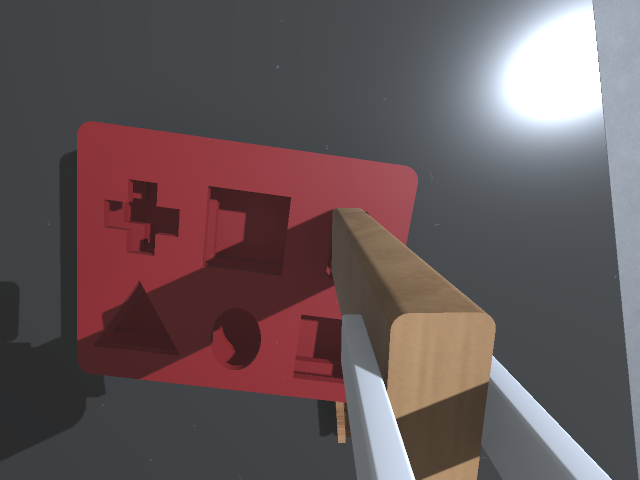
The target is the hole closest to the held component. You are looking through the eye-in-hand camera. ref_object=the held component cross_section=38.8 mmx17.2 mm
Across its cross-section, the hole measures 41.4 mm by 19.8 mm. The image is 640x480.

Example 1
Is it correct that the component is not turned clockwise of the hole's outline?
Yes
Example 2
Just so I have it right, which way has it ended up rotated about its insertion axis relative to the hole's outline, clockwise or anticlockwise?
Anticlockwise
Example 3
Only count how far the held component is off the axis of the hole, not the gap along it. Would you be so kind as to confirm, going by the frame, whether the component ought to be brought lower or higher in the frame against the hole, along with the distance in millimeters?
Lower, 2 mm
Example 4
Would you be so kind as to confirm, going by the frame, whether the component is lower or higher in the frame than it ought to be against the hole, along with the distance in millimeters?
Higher, 2 mm
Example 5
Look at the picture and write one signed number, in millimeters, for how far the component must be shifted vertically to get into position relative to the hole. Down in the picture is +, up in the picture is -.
+2 mm
